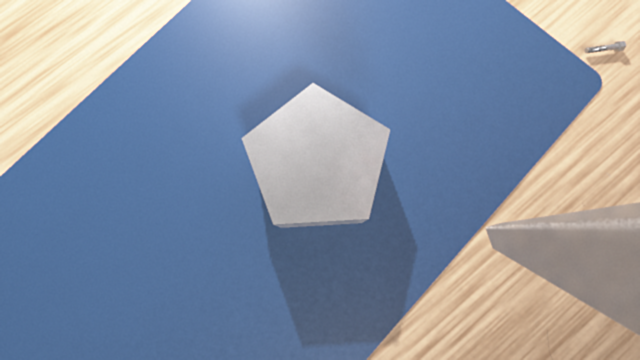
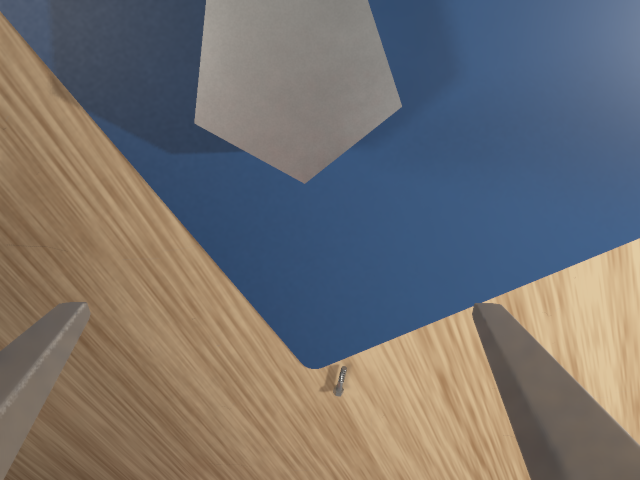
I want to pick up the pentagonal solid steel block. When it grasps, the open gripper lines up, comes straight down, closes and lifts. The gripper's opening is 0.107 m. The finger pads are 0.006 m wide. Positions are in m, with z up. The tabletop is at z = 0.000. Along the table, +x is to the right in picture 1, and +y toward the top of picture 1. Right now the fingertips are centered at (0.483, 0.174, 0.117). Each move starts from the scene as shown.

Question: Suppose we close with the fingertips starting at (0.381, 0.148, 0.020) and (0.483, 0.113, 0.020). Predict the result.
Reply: It slips out as the fingers close.

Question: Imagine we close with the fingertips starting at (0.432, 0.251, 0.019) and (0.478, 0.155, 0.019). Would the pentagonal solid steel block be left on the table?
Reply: Yes.

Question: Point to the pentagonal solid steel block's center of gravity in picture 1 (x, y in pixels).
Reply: (317, 164)

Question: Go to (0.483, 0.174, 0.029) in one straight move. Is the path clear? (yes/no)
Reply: yes

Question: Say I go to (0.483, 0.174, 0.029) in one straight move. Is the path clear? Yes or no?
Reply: Yes

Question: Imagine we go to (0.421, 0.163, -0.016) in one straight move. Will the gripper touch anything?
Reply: Yes.
